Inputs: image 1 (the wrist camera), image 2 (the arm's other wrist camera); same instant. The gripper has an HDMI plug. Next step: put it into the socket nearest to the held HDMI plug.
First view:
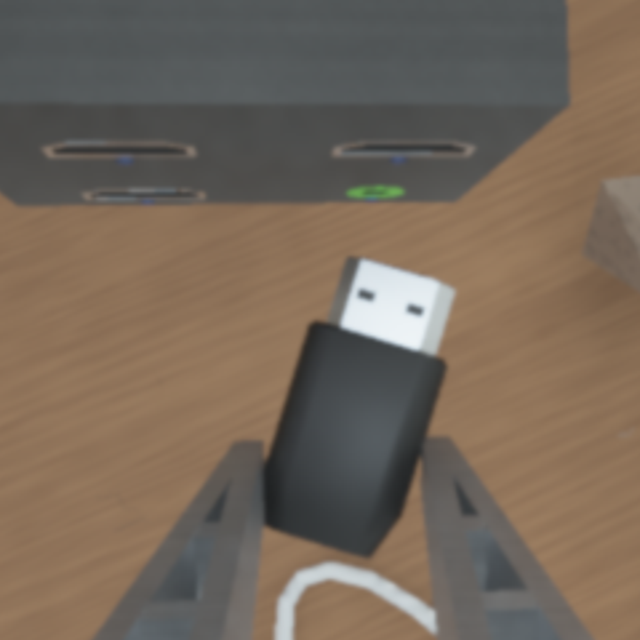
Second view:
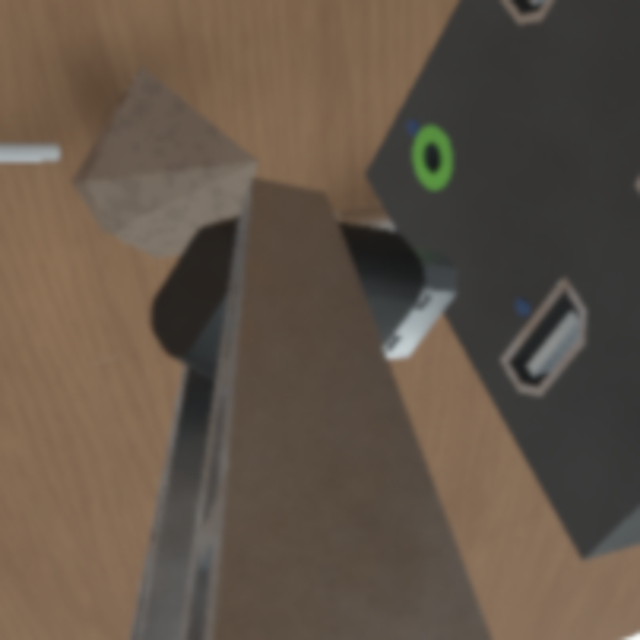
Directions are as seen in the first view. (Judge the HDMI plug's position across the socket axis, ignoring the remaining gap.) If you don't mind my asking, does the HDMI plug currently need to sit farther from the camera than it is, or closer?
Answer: closer
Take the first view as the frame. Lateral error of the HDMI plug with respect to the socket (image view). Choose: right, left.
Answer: Left
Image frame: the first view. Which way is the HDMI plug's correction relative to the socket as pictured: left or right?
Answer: Right
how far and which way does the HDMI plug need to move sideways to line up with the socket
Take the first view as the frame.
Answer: 1 mm right
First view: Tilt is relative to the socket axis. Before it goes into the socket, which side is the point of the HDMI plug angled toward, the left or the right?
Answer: It's angled toward the right.
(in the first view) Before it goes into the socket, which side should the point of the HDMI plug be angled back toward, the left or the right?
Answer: It should be angled back toward the left.
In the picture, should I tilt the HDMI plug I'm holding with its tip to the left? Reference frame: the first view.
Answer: Yes
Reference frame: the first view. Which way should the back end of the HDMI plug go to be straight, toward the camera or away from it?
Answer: Away from the camera, by 4°.
